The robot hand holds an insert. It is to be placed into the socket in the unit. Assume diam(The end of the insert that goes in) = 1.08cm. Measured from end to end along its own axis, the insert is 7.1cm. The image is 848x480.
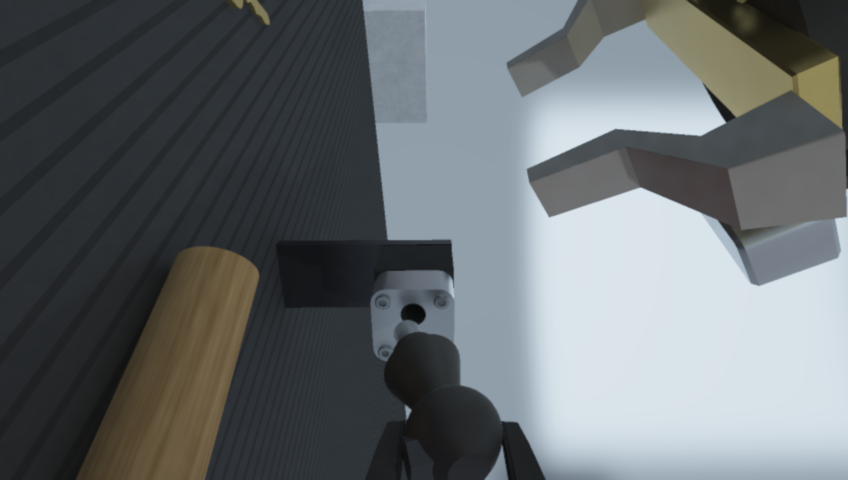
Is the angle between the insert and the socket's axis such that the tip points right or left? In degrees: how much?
17° left
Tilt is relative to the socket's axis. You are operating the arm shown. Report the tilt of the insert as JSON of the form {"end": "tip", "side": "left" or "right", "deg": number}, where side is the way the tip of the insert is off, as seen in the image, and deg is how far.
{"end": "tip", "side": "left", "deg": 17}
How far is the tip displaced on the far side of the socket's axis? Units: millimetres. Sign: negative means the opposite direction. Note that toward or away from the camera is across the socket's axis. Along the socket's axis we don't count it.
0.4
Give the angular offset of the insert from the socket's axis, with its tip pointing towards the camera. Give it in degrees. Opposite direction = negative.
-2
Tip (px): (405, 330)
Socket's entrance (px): (413, 314)
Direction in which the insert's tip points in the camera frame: [-0.29, -0.34, 0.90]
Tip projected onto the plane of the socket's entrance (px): (407, 314)
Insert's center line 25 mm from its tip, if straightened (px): (401, 369)
